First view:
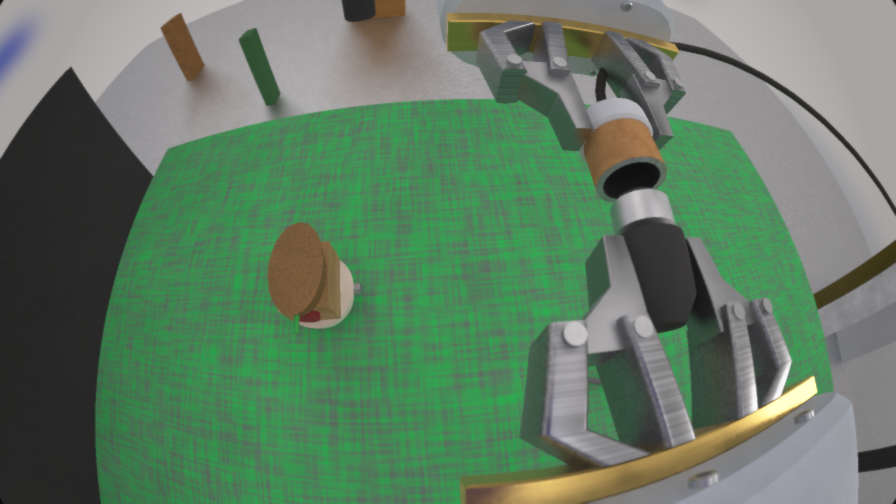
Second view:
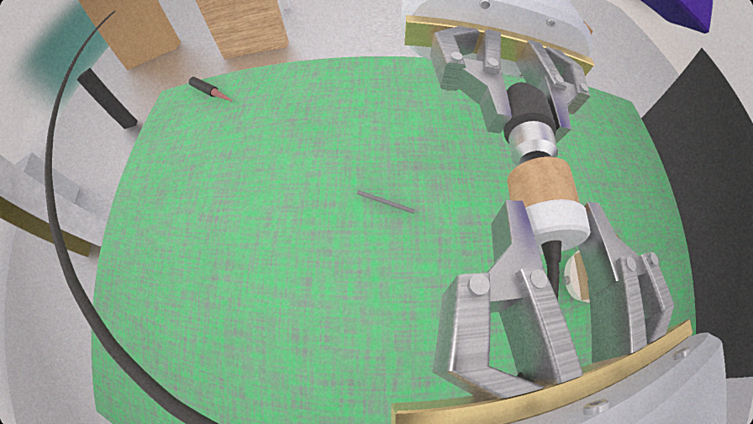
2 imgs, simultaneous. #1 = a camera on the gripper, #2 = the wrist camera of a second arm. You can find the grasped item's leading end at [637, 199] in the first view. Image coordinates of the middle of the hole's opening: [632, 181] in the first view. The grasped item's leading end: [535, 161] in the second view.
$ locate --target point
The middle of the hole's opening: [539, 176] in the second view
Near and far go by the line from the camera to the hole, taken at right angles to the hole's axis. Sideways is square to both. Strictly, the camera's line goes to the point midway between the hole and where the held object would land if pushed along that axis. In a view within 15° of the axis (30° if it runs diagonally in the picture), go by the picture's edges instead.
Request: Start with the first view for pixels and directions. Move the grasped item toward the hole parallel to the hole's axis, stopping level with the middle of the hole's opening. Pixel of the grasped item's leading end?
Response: [631, 181]
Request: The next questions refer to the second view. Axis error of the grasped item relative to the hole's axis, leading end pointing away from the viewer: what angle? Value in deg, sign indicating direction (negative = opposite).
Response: -3
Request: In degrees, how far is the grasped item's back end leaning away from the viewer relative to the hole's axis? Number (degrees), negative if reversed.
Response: 3
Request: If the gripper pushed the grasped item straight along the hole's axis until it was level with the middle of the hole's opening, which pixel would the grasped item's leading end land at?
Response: [539, 177]
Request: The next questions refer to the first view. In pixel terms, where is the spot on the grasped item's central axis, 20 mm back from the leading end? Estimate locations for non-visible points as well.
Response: [651, 263]
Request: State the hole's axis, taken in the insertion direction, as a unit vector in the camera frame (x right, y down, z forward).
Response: [-0.01, -0.91, 0.42]
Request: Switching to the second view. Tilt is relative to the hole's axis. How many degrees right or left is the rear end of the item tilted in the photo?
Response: 4° right.
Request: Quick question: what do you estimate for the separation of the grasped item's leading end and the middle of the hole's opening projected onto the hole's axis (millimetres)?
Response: 6.4
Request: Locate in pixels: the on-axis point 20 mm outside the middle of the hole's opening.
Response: [527, 132]
